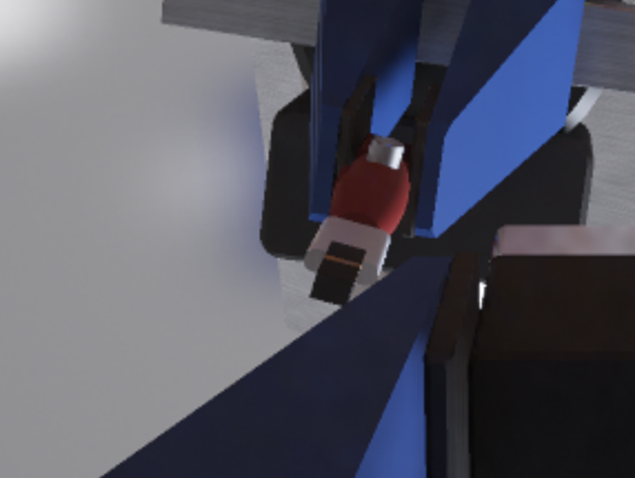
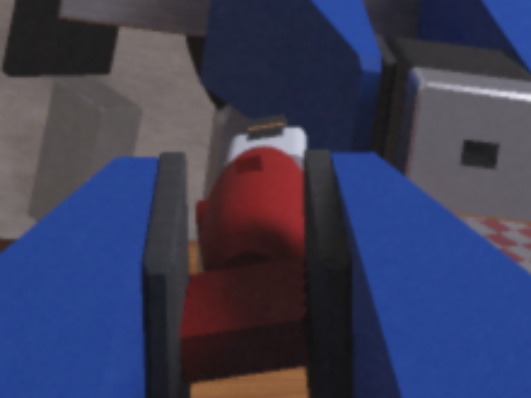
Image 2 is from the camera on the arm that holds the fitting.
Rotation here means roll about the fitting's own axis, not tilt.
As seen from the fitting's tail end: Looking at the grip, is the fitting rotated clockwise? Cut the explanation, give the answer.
no
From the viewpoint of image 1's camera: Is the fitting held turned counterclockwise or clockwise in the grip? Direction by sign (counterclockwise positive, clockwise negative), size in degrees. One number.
-8
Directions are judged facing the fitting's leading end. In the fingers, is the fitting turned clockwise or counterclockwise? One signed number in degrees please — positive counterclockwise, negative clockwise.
-8
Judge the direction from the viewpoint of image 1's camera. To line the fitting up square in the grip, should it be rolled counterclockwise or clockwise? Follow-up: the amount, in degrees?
counterclockwise, 8 degrees
